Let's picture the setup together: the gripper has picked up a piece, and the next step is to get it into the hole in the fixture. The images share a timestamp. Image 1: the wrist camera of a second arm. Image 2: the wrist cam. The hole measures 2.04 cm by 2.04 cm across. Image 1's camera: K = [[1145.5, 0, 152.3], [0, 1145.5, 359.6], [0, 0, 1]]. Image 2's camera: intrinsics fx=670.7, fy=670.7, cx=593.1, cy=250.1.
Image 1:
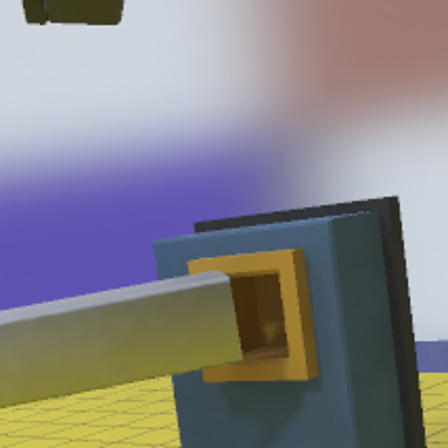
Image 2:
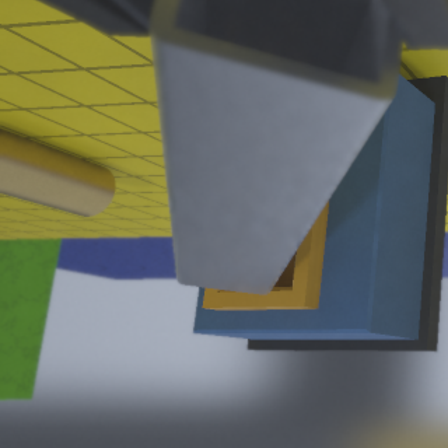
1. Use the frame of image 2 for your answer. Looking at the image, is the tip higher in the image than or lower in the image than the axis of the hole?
lower
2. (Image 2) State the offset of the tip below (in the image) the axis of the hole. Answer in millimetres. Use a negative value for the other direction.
2.4
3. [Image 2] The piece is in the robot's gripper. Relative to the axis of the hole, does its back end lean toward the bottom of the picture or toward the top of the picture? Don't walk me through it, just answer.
up
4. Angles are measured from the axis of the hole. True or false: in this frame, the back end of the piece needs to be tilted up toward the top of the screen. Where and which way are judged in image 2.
False
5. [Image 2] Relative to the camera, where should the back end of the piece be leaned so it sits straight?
Away from the camera
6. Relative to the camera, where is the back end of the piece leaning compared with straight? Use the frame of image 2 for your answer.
Toward the camera
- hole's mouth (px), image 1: [246, 318]
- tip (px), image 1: [228, 314]
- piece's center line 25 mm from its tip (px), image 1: [125, 334]
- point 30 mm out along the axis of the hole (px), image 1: [170, 339]
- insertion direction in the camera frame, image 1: [0.62, -0.18, 0.76]
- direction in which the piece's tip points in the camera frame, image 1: [0.98, -0.19, 0.07]
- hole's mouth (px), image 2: [259, 247]
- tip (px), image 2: [231, 249]
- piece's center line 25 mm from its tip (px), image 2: [237, 224]
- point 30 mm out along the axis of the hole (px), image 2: [155, 218]
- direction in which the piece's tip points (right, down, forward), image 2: [-0.50, 0.21, 0.84]
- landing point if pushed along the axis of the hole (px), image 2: [255, 255]
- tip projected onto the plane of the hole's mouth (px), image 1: [247, 309]
